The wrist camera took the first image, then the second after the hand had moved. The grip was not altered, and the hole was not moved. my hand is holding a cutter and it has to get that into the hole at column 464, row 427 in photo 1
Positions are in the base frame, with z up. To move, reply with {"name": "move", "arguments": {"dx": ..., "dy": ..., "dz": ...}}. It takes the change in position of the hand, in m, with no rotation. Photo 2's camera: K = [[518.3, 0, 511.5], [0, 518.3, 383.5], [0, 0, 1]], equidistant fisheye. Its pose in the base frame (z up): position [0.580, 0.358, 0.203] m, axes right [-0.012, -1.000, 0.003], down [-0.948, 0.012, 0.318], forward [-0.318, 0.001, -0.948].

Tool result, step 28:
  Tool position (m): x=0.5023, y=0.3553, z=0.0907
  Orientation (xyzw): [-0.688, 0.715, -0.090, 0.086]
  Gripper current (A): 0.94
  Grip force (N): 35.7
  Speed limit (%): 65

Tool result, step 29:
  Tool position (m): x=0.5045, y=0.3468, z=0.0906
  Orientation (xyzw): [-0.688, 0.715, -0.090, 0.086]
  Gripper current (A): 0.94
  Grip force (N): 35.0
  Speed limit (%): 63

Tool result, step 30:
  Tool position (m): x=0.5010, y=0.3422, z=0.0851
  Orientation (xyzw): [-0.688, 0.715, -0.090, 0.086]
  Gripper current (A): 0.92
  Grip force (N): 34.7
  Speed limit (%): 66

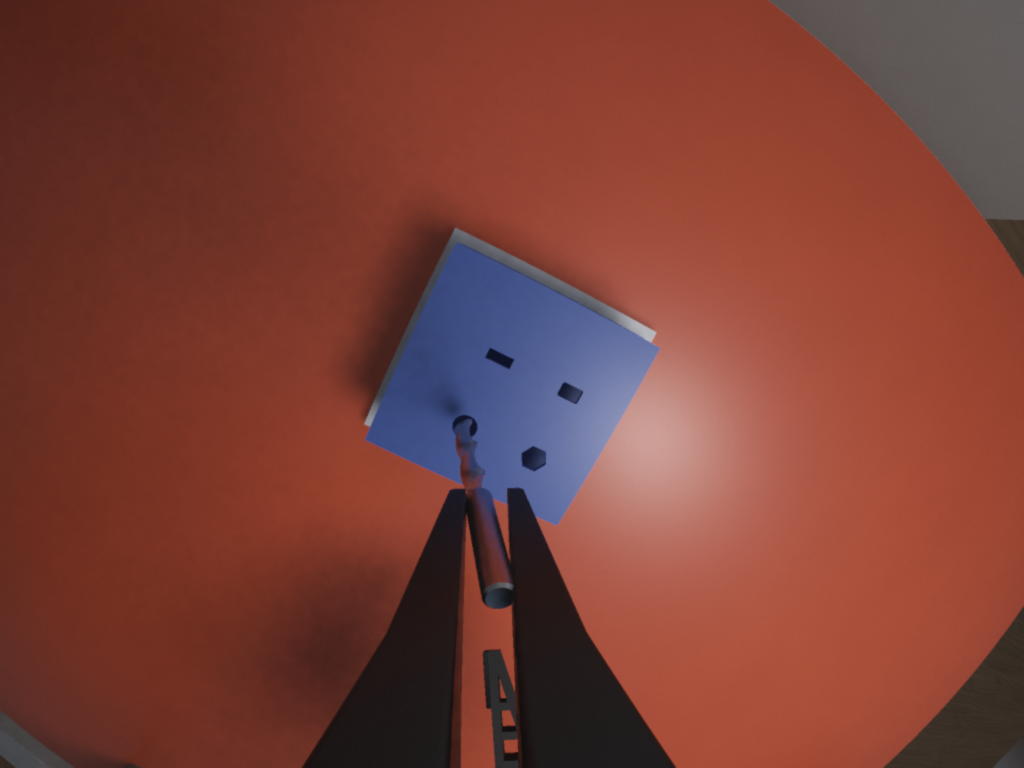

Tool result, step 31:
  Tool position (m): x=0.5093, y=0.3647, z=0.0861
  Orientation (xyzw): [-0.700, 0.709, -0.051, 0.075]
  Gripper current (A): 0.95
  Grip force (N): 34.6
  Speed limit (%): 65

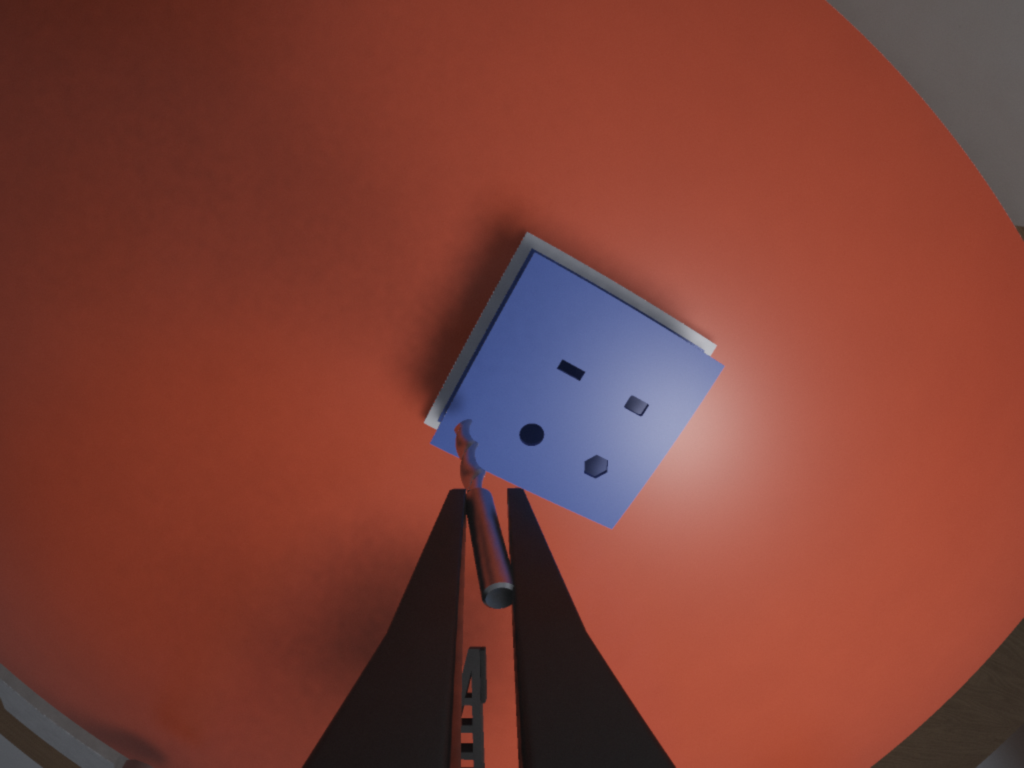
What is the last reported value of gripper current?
0.95 A
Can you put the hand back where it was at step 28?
{"name": "move", "arguments": {"dx": -0.0070, "dy": -0.0094, "dz": 0.0046}}
